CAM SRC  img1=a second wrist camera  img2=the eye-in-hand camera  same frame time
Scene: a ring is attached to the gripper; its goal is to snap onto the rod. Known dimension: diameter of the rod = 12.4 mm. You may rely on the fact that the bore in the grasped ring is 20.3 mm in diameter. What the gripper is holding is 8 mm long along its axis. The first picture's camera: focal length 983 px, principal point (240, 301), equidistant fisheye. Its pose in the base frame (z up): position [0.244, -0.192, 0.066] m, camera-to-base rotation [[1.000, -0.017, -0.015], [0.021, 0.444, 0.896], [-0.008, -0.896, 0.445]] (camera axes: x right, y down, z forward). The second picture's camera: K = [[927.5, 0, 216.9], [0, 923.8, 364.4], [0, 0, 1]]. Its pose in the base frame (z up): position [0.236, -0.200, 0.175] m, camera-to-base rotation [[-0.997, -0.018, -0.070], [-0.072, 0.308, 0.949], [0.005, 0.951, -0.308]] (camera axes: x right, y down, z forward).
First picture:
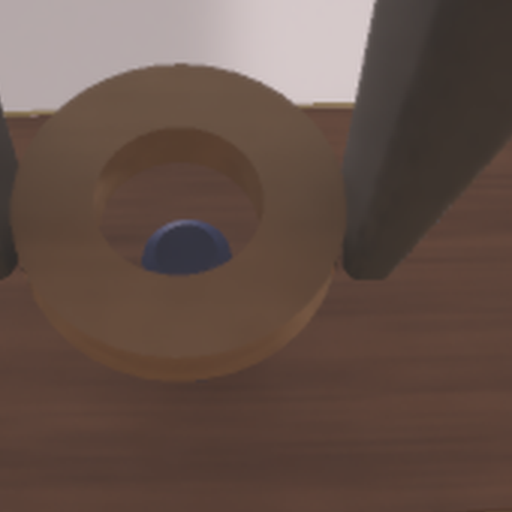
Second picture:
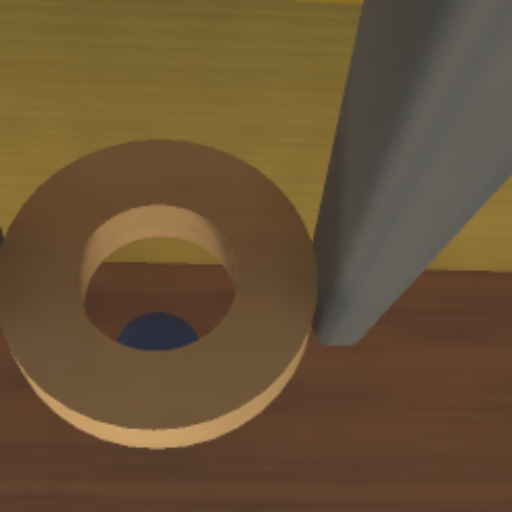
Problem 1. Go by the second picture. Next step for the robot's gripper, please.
Tilt the ring's tail end 4° to the right and 3° nearer to the camera, pivoting on its leading end. Shift the ring 2.8 mm nearer to the camera. Then guide it straight on.
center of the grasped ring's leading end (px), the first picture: (179, 231)
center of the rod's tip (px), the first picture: (185, 251)
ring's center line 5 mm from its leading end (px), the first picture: (178, 211)
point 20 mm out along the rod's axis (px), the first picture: (174, 168)
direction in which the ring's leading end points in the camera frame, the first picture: [-0.05, 0.40, 0.91]
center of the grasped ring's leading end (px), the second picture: (160, 303)
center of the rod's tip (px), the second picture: (158, 347)
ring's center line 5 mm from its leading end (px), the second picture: (158, 287)
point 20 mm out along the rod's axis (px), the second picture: (160, 294)
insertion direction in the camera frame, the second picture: [-0.07, 0.31, 0.95]
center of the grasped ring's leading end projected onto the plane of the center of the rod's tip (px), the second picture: (159, 329)
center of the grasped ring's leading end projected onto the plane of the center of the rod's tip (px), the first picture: (184, 268)
